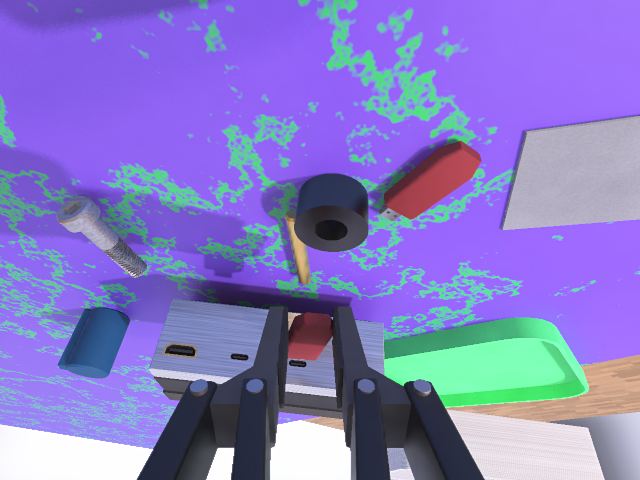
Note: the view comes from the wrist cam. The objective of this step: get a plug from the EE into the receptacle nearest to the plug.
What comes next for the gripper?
Swing the plug's rear end 6.9 degrees to the left, pivoting on its tip. Twist it 5.0 degrees clockwise, as seen from its rear end. Move the plug 0.1 cm to the right and 0.3 cm further from the camera. Then slide it straight in.
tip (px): (297, 356)
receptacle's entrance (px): (297, 363)
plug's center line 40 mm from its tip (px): (317, 320)
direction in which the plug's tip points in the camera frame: [-0.21, 0.57, 0.80]
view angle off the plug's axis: 21.0 degrees
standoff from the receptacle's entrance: 1.9 cm
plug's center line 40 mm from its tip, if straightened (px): (303, 319)
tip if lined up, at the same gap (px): (300, 349)
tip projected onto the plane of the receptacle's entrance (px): (294, 370)
